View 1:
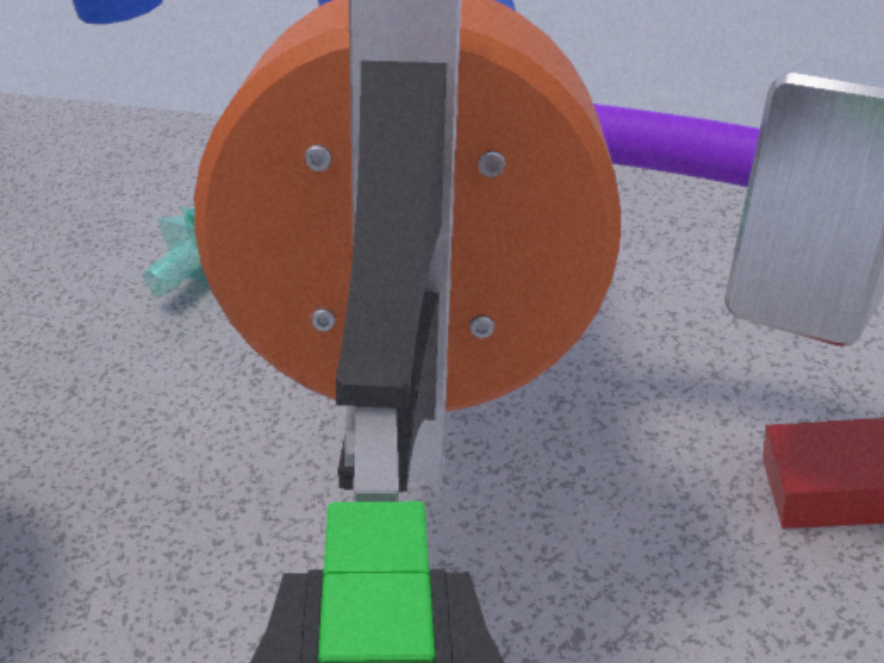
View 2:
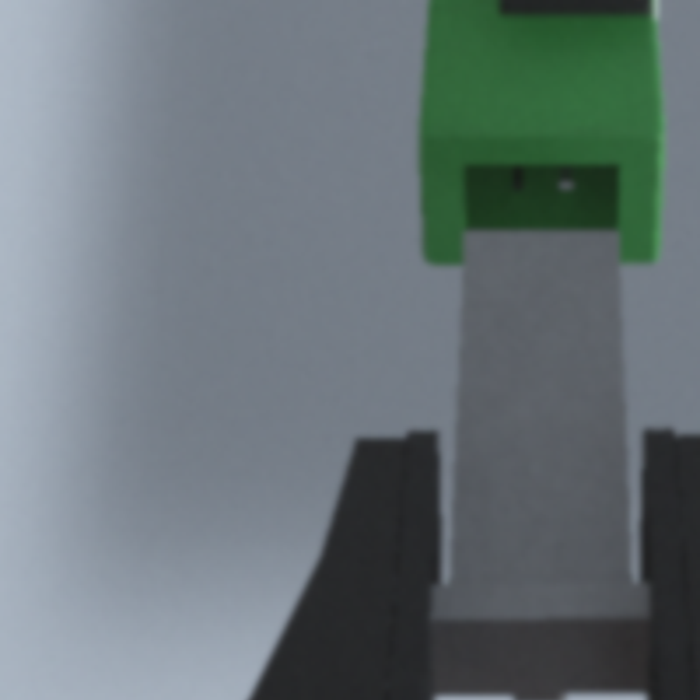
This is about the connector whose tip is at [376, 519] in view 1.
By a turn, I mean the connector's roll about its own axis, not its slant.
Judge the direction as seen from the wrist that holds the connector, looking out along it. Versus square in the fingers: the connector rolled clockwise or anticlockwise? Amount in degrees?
0 degrees
